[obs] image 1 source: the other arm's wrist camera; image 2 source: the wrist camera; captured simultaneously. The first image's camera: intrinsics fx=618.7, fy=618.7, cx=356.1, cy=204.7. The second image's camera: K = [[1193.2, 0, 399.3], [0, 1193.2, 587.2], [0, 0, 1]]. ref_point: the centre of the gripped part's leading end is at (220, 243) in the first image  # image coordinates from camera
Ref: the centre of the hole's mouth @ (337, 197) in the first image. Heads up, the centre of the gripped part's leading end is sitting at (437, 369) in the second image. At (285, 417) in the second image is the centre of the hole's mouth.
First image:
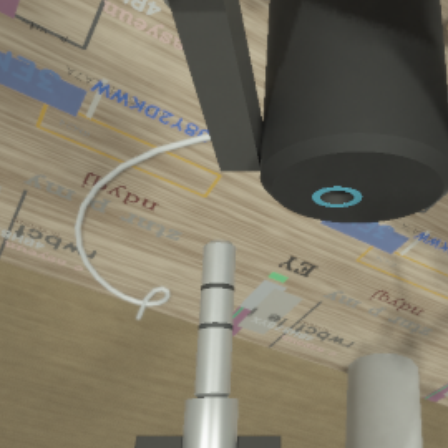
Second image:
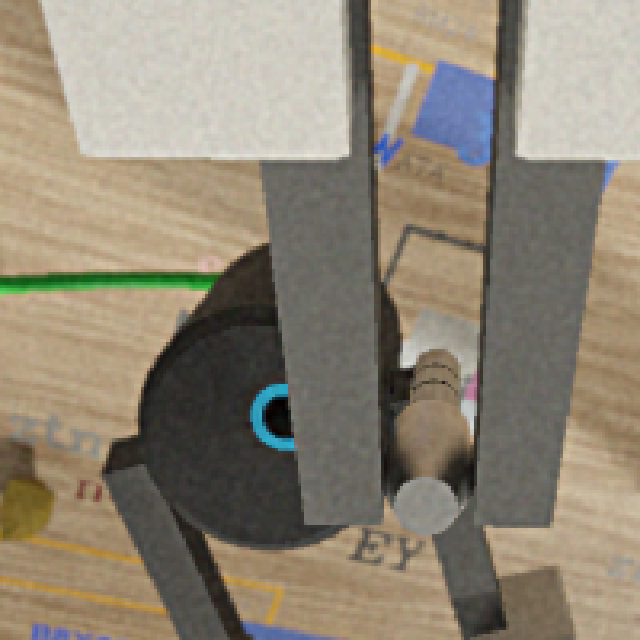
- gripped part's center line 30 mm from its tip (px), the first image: (212, 399)
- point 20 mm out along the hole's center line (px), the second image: (268, 465)
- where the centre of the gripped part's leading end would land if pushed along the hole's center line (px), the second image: (437, 353)
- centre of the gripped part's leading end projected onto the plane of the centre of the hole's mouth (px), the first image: (223, 206)
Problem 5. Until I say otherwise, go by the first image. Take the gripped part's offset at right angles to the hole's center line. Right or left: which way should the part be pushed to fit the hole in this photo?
It should be pushed to the right.
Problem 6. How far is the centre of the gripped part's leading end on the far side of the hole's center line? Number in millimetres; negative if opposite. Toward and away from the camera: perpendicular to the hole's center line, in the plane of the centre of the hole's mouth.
6.8
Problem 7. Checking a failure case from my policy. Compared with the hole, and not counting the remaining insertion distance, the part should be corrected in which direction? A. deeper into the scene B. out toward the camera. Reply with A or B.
B
